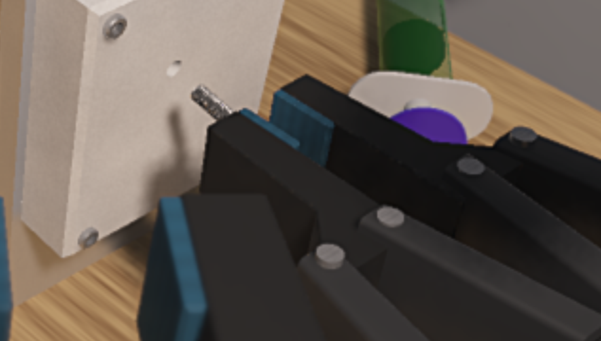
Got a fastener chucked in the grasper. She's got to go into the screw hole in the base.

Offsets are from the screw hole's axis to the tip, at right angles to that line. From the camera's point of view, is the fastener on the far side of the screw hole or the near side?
The near side
